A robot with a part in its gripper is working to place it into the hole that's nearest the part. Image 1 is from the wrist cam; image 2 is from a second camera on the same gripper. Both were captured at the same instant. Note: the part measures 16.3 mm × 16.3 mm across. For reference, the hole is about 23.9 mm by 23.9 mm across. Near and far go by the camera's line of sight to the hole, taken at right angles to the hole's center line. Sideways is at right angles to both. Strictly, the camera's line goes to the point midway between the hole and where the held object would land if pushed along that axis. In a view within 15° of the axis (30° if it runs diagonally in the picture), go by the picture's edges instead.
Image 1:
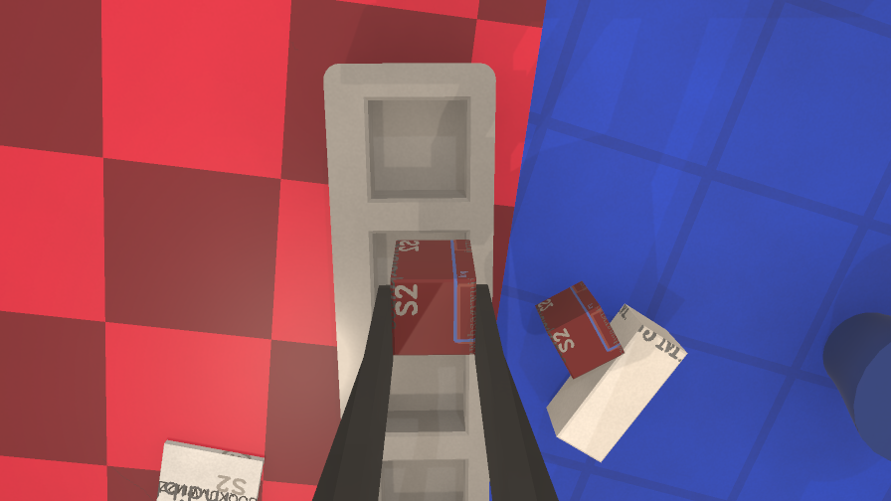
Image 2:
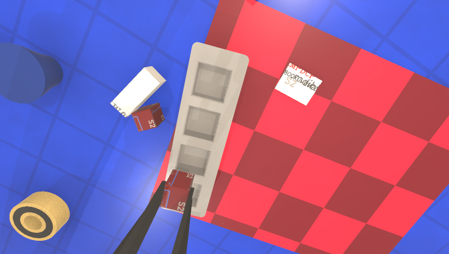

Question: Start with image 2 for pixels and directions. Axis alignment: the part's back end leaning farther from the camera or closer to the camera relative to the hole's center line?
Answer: closer
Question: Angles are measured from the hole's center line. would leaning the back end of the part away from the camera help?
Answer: yes
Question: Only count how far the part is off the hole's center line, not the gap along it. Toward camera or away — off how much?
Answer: 7.8 mm away from the camera.
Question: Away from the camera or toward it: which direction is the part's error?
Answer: Away from the camera.
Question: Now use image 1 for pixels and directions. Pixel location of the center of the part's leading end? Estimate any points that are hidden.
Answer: (433, 273)
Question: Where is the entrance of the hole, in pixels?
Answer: (420, 278)
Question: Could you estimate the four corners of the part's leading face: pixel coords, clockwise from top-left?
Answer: (398, 241), (467, 241), (466, 303), (400, 304)
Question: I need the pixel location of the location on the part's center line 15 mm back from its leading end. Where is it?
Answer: (433, 301)
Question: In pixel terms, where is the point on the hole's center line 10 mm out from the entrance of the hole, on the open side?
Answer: (419, 291)
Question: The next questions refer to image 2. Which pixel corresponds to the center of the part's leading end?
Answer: (181, 181)
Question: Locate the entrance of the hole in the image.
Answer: (192, 161)
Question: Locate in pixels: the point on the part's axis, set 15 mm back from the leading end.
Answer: (177, 192)
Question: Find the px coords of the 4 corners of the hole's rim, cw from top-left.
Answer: (181, 144), (210, 151), (203, 176), (175, 170)
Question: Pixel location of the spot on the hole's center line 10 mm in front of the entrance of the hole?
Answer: (190, 167)
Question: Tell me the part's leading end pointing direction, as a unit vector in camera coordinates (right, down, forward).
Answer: [0.00, -0.22, 0.98]
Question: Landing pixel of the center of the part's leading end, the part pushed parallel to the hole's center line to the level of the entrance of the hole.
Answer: (186, 167)
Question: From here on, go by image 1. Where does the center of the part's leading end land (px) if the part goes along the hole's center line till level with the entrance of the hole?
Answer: (433, 250)
